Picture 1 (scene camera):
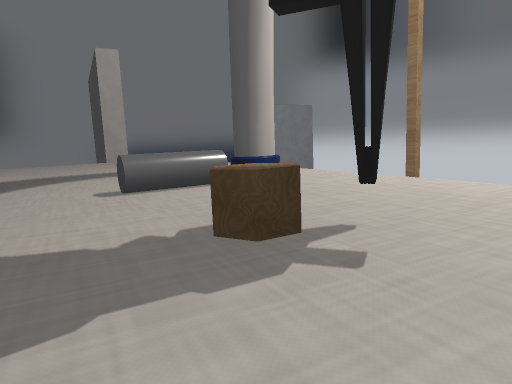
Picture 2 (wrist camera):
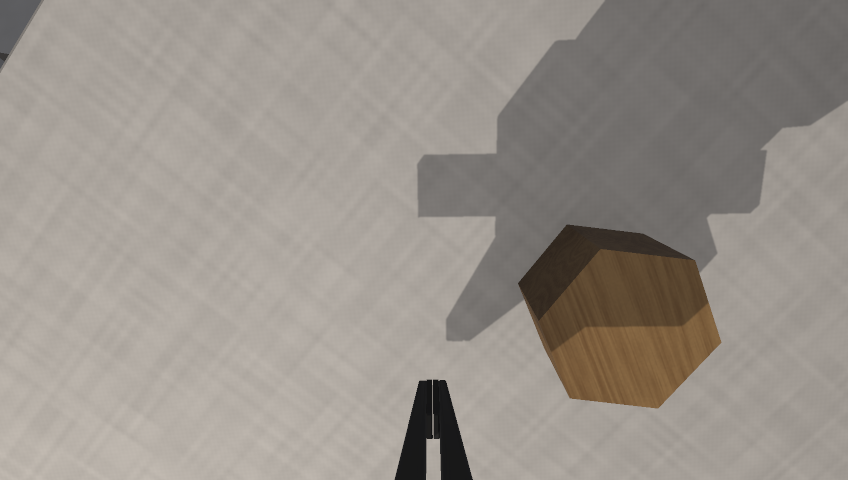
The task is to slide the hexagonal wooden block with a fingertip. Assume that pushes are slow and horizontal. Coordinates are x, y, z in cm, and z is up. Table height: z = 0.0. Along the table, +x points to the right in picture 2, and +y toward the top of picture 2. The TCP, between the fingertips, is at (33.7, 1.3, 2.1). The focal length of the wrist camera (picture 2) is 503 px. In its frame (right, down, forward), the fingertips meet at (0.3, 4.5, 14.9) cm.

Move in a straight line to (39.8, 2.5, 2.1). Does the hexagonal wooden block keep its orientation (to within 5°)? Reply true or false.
false
